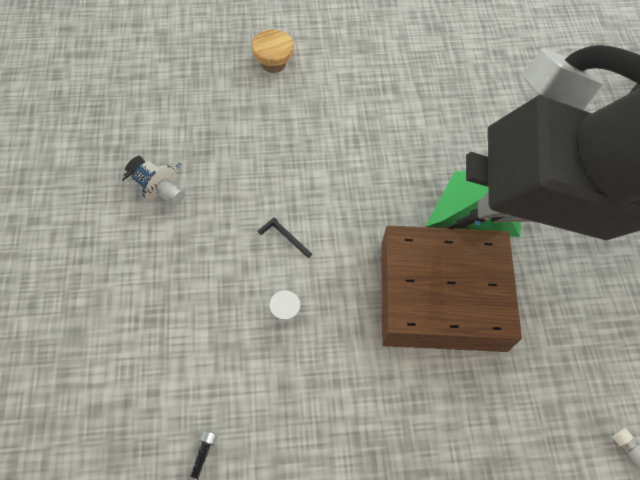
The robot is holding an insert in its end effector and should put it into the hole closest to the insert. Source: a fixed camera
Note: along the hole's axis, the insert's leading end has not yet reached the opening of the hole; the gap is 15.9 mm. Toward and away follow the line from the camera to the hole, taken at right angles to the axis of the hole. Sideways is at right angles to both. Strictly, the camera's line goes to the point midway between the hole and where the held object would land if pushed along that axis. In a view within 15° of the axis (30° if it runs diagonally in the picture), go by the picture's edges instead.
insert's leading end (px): (449, 228)
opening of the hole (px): (448, 242)
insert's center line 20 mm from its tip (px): (464, 221)
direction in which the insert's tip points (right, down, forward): [-0.42, 0.25, 0.87]
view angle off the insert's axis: 40 degrees
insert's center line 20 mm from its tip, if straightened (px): (455, 216)
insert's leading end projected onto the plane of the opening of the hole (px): (445, 237)
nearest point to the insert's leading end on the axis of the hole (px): (453, 233)
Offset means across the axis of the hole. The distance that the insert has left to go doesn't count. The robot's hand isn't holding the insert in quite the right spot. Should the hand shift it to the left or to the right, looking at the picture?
It should shift it to the right.
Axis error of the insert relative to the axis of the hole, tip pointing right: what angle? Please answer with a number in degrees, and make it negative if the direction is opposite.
-25
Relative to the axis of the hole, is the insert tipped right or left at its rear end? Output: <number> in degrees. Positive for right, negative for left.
+25
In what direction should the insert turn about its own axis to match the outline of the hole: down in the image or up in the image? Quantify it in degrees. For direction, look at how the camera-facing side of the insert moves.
Hard to tell from this view: probably between 6 degrees up and 32 degrees down. I'd look again from closer, or from another side.
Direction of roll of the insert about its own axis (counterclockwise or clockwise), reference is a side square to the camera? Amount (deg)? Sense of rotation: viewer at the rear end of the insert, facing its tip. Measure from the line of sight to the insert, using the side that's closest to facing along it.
Unclear from this view: probably between 53 degrees clockwise and 15 degrees clockwise. I'd look again from closer, or from another side.
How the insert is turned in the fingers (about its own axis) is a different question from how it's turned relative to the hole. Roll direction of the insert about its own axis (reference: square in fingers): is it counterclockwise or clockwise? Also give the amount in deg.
Can't tell exactly from this view: probably between 7 degrees clockwise and 31 degrees counterclockwise. I'd look again from closer, or from another side.
